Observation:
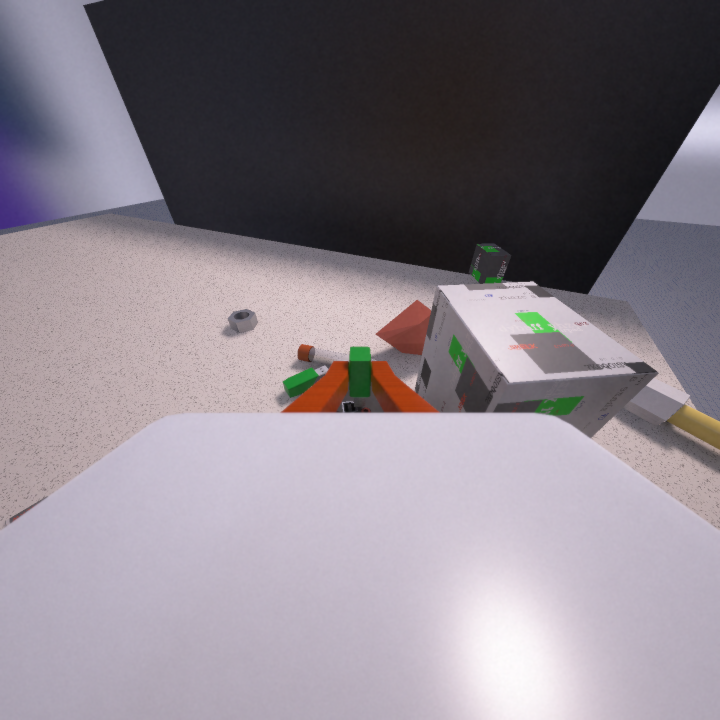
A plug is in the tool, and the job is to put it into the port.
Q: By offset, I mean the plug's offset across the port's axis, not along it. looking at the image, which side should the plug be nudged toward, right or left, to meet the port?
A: left
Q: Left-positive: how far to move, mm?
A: 6 mm
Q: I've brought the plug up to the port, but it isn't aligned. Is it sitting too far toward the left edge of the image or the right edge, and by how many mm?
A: The right edge, 6 mm
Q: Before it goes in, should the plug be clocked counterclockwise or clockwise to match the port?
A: counterclockwise
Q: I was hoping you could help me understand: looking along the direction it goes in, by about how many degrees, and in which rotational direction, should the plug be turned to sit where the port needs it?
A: 9° counterclockwise
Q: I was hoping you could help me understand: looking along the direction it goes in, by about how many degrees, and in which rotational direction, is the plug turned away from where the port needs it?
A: 9° clockwise
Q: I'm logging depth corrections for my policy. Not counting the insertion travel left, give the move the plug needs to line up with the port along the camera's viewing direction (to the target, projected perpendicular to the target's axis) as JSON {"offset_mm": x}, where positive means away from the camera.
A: {"offset_mm": -1}
